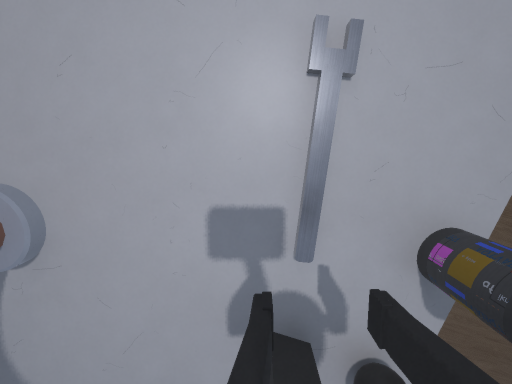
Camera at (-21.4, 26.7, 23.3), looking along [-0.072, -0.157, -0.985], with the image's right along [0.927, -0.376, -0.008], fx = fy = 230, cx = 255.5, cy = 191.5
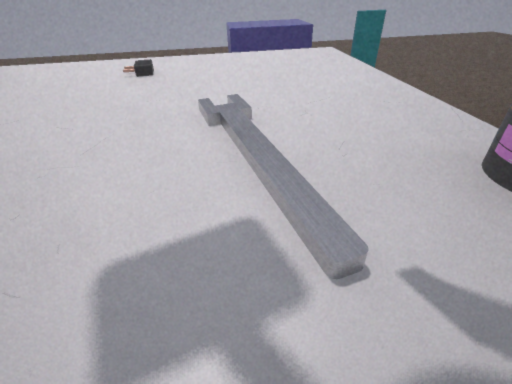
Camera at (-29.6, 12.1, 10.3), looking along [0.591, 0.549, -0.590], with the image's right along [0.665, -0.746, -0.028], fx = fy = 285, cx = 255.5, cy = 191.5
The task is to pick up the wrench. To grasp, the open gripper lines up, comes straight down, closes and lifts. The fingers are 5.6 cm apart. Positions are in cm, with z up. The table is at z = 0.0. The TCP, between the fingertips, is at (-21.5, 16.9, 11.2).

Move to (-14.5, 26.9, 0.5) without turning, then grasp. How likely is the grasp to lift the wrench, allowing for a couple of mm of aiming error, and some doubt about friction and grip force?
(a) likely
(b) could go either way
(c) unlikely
a

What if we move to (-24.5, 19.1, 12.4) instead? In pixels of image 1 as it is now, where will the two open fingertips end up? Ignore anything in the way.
(204, 311) and (310, 309)

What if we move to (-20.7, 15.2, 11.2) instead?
(293, 329) and (388, 327)
